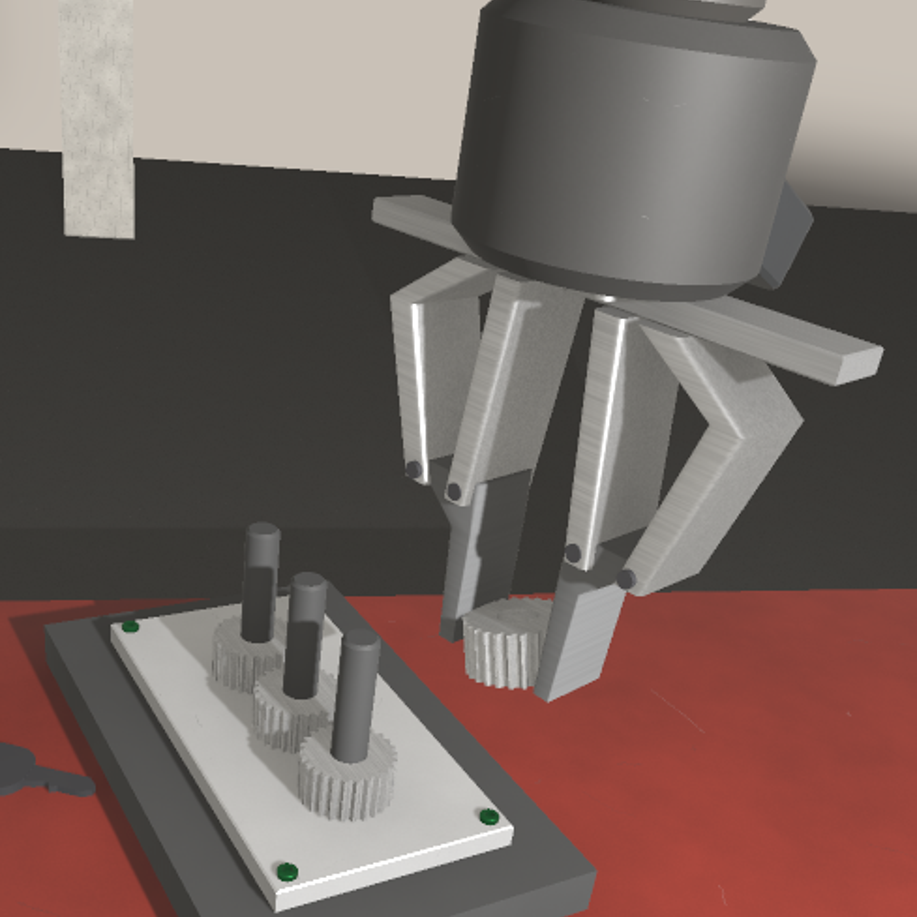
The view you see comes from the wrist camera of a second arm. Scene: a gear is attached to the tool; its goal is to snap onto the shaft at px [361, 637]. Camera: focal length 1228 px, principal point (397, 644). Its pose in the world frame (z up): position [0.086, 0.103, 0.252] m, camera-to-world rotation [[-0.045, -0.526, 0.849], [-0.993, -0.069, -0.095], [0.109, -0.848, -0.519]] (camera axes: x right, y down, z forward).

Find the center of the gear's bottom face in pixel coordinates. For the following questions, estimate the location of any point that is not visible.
(520, 667)
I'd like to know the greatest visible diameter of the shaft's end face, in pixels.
32 px
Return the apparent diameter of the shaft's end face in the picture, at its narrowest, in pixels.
16 px
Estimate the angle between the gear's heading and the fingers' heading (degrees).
15°
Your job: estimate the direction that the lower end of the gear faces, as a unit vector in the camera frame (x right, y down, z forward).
[0.07, 0.93, 0.36]
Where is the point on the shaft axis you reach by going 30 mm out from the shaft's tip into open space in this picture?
(372, 540)
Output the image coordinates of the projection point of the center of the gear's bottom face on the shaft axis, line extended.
(363, 621)
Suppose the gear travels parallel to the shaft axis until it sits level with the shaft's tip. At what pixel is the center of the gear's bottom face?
(517, 683)
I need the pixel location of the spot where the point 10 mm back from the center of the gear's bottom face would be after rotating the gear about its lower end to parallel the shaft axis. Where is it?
(526, 635)
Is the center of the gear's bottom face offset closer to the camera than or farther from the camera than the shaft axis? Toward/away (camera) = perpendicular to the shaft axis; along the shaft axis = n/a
closer
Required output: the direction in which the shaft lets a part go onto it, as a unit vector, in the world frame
[0.00, 0.00, -1.00]
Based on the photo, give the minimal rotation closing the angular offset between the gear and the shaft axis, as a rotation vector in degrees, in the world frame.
[10, -11, 0]
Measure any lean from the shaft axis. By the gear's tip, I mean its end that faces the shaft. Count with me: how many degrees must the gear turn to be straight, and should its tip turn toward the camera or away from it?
9 degrees, away from the camera.
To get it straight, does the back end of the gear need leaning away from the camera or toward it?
Toward the camera
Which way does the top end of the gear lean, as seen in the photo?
Left
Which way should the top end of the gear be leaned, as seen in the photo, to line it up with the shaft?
Right
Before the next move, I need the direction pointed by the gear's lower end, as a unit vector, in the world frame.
[-0.19, -0.17, -0.97]
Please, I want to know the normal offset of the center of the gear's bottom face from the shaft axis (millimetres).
45.0 mm
